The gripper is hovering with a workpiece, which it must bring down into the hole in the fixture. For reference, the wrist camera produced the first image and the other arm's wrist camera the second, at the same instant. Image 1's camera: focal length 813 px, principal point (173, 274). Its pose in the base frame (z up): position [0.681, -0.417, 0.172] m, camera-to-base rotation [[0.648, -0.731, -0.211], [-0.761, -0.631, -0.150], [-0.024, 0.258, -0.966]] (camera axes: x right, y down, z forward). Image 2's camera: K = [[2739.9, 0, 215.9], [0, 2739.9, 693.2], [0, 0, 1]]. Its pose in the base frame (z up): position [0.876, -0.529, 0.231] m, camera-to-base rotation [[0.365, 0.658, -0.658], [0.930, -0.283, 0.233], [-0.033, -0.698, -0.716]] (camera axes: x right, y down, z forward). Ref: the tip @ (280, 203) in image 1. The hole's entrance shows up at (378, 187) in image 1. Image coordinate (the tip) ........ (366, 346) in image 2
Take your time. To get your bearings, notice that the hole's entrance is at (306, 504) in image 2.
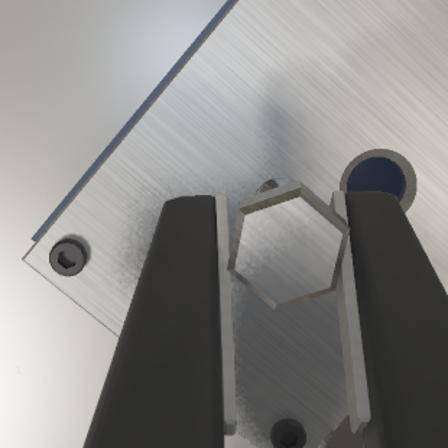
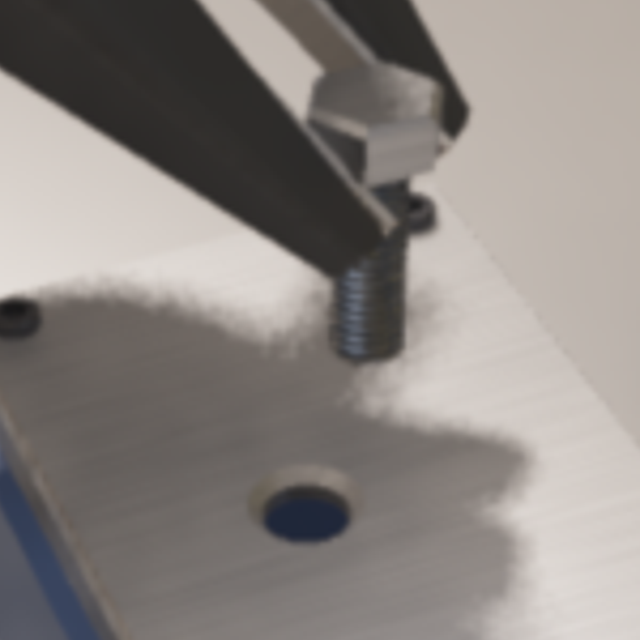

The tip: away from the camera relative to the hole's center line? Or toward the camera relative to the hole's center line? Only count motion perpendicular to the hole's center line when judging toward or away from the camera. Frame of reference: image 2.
Away
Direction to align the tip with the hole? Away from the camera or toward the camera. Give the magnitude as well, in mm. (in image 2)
Toward, 14.7 mm
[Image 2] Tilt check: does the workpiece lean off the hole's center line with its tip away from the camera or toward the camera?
Toward
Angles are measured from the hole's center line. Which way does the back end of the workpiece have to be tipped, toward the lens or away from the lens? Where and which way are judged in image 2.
Toward the lens
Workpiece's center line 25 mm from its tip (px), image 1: (286, 243)
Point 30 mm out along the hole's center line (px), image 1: (433, 226)
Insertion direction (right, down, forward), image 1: [0.02, -0.26, 0.97]
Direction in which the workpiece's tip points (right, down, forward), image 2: [0.01, 0.75, 0.67]
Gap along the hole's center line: 8.3 mm
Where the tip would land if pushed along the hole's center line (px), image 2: (366, 409)
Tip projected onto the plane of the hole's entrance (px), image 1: (274, 194)
